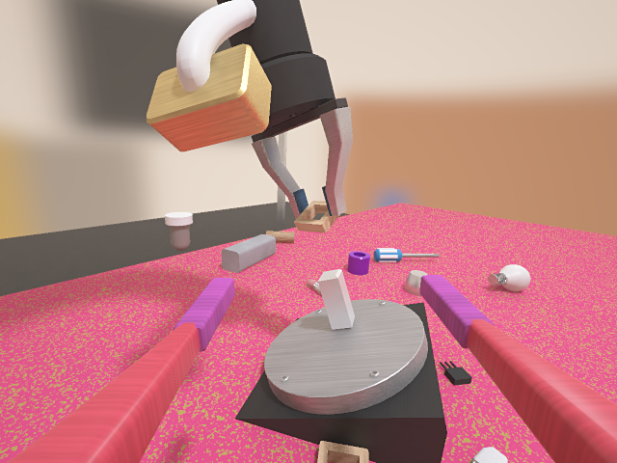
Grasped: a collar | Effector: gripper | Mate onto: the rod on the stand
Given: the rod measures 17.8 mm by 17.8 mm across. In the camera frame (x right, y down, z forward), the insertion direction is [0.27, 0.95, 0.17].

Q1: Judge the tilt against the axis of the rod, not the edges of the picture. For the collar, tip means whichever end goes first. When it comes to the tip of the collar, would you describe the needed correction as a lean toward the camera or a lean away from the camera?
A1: Toward
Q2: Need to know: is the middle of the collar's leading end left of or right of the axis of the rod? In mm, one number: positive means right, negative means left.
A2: 5.0
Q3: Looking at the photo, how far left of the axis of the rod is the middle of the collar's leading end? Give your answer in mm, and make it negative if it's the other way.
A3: -5.0
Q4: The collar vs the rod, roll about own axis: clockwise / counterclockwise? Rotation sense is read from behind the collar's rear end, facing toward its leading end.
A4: clockwise
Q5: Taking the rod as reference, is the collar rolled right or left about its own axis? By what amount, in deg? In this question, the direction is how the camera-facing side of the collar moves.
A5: 27° left
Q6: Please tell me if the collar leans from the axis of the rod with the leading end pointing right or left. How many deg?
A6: 8° right
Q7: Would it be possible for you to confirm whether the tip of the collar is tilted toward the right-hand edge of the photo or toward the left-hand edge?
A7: It is tilted toward the right-hand edge.
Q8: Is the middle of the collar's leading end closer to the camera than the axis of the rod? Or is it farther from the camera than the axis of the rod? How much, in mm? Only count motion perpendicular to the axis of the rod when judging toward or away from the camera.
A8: Unclear from this view: probably between 9.0 mm closer and 2.0 mm farther. I'd look again from closer, or from another side.
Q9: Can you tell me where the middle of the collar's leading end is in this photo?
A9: [320, 220]
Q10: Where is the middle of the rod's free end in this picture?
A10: [329, 273]
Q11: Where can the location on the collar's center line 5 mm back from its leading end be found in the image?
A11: [318, 215]
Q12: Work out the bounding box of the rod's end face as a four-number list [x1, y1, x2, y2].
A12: [319, 269, 338, 277]
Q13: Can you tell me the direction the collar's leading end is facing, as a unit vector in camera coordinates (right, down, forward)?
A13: [0.38, 0.76, 0.53]
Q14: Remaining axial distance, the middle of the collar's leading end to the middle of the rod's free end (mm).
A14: 46.0 mm
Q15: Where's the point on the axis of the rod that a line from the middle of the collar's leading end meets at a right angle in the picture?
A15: [314, 221]
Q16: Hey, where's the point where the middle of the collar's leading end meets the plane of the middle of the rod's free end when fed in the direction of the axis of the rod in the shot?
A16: [335, 272]
